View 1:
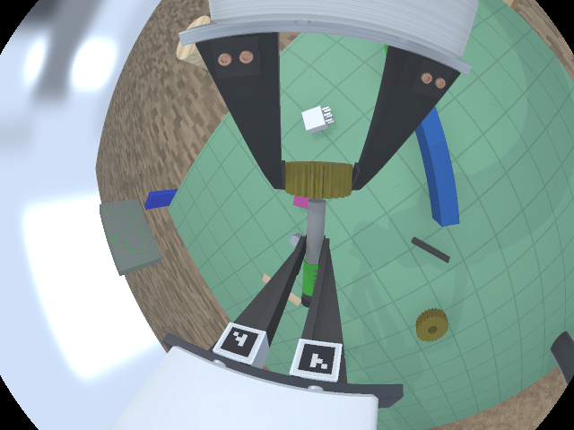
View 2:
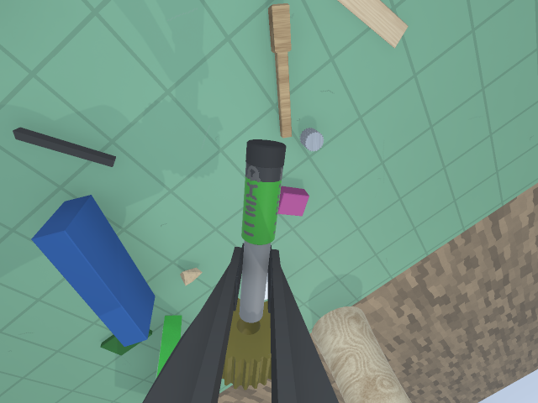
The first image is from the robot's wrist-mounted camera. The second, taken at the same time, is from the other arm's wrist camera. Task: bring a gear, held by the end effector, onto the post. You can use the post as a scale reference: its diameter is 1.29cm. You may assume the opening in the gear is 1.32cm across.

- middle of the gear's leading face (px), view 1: (318, 191)
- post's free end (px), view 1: (316, 200)
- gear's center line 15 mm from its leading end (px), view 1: (318, 169)
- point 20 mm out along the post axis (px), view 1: (317, 172)
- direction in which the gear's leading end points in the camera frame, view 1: [0.00, 0.95, 0.31]
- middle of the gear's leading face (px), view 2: (248, 324)
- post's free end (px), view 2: (251, 313)
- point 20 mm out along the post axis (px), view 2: (248, 340)
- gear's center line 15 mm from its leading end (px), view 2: (246, 344)
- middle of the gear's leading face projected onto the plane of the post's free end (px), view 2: (249, 315)
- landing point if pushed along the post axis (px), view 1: (317, 201)
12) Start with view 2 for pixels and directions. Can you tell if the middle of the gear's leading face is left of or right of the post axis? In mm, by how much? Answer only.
left, 0.8 mm
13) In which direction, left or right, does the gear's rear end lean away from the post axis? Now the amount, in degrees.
0.0°
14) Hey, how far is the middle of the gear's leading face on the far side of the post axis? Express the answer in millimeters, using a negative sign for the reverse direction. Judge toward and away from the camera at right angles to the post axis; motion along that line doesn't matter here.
-1.3
